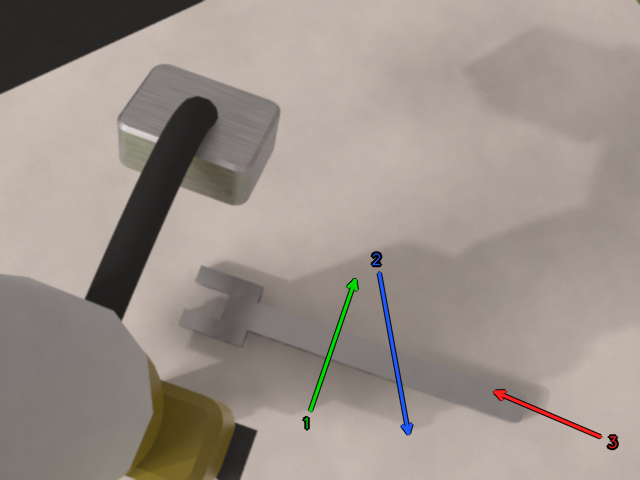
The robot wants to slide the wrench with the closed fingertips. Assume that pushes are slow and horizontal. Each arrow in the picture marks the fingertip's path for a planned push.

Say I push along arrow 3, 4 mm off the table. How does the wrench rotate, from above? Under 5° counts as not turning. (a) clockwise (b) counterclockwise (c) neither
c
